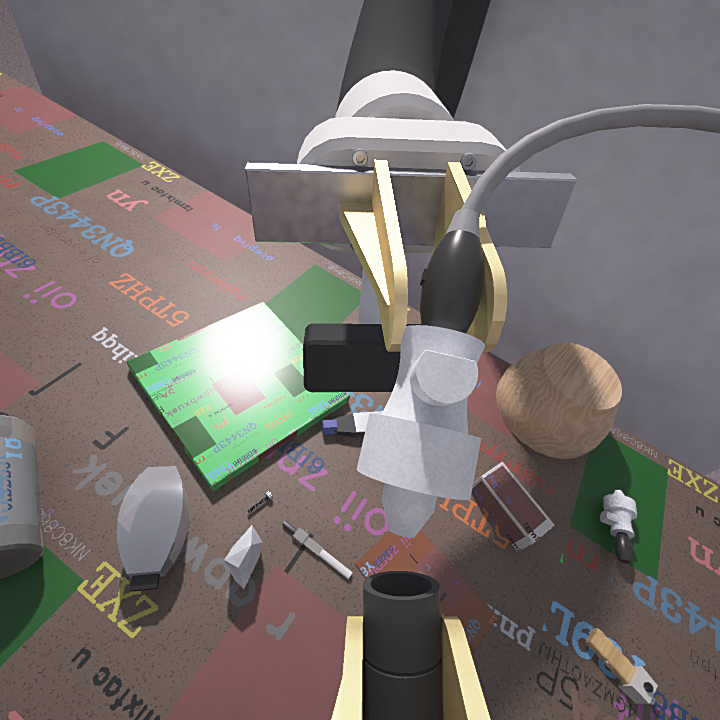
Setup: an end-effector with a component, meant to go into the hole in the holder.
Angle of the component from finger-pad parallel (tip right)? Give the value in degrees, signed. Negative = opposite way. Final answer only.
-14
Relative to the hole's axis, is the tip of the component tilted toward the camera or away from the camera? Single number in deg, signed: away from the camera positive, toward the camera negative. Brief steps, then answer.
If it were straight, the component would be seen about 76° from end-on
It's seen about 78° from end-on
Its rear end leans 78 - 76 = 2° away from the camera, so its tip points toward the camera
Final answer: -2
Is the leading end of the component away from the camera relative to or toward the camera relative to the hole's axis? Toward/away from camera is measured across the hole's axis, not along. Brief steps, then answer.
Tip at (401, 533), hole at (401, 584)
Gap along the axis ≈ 7.6 mm
Pushed straight in, it lands at (402, 572)
Its miss has a component of 11.8 px away from the camera
Scale that way ≈ 1.86 px/mm
Offset = 11.8 / 1.86 = 6.3 mm
Final answer: away
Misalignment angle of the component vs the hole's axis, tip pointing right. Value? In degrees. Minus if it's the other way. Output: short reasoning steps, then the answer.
Tip at (401, 533)
50 mm back along its center line: (448, 305)
If it were straight, that would be at (398, 299)
The difference has a component of 49.9 px right
At about 4.47 px/mm, that's 49.9 / 4.47 = 11.2 mm
Its rear end leans asin(11.2 / 50) = 13° that way, so its tip points left
Final answer: -13
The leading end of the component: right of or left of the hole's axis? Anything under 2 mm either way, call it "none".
none
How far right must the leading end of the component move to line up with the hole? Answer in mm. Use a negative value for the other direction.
-0.3
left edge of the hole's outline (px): (370, 583)
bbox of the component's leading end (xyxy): [388, 528, 414, 537]
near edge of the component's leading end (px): (401, 536)
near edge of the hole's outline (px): (401, 596)
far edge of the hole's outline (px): (400, 573)
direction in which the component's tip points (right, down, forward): [-0.23, 0.96, -0.16]
